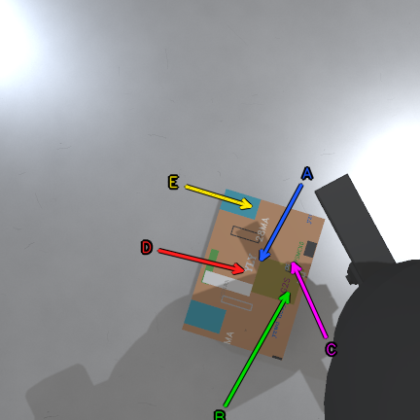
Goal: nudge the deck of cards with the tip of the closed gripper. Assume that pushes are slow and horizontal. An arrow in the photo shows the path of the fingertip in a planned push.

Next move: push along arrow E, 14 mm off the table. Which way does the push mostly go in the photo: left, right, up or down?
right

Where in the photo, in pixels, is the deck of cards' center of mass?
(255, 272)

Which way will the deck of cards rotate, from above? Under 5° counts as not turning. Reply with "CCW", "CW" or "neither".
CW
